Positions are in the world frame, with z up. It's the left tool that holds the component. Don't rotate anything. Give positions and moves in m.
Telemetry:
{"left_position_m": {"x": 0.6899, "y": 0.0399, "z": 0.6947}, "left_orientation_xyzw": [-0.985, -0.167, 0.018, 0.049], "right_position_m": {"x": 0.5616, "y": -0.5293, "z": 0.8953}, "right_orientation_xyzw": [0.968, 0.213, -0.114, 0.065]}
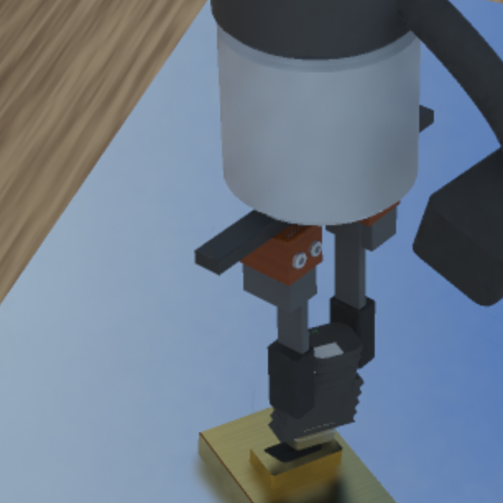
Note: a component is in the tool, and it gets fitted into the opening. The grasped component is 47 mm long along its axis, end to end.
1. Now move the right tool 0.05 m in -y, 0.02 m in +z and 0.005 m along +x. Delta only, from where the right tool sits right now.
{"x": 0.0050, "y": -0.0500, "z": 0.0200}
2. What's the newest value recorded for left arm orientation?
[-0.985, -0.167, 0.018, 0.049]
